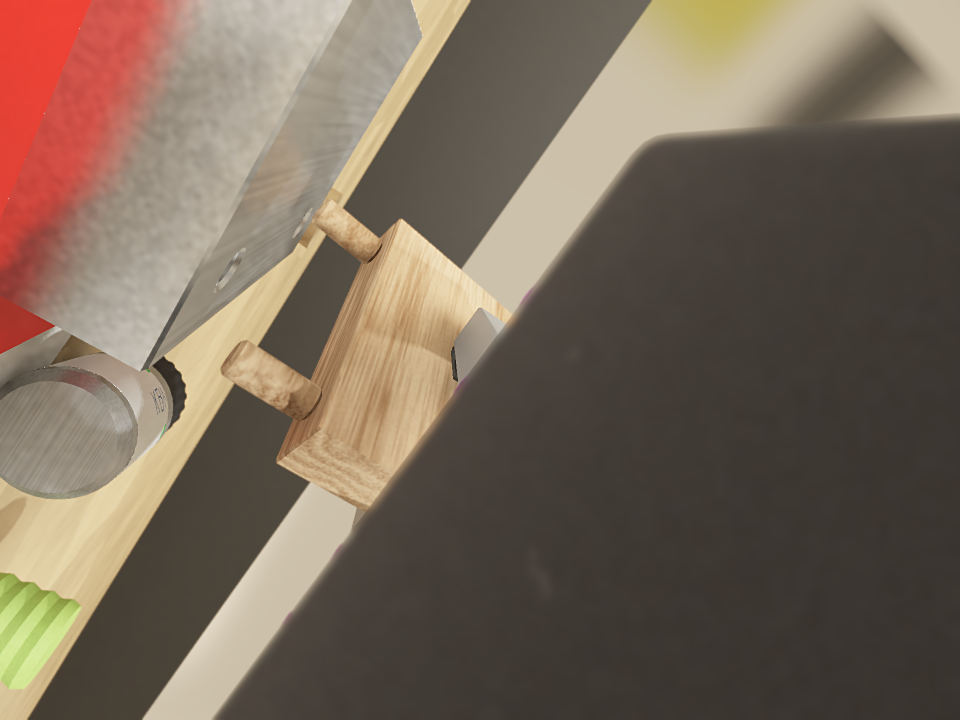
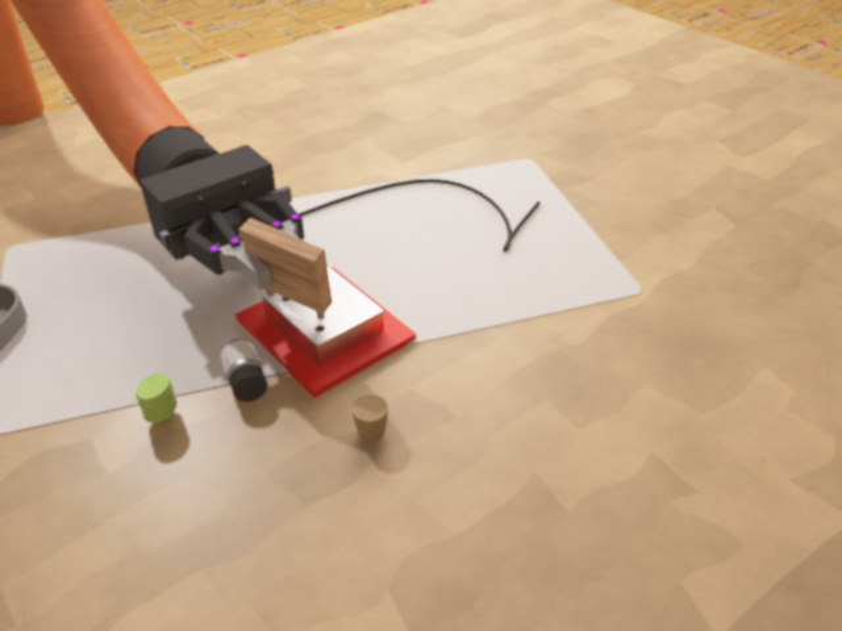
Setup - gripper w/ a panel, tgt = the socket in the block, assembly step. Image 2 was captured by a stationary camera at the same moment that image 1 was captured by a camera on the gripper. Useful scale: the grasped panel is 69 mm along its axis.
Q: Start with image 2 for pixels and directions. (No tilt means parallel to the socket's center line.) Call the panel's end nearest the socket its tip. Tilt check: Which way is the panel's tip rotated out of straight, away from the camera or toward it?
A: The tip is rotated 11° away from the camera.

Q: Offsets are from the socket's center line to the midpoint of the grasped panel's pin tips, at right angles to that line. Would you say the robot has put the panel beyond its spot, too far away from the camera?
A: Yes

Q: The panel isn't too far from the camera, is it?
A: Yes, it is.

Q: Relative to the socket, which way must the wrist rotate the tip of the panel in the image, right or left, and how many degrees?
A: Left, 3 degrees

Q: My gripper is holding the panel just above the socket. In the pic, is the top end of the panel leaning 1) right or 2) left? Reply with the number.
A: 2

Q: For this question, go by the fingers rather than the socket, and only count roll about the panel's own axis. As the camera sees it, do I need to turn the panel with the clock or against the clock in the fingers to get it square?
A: with

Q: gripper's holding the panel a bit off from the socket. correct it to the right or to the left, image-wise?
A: to the right

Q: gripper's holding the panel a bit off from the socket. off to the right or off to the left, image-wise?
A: to the left

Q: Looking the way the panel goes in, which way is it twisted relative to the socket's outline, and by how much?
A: Counterclockwise, 21°

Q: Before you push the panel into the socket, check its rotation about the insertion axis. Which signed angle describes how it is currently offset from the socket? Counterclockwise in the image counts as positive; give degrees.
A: +21°
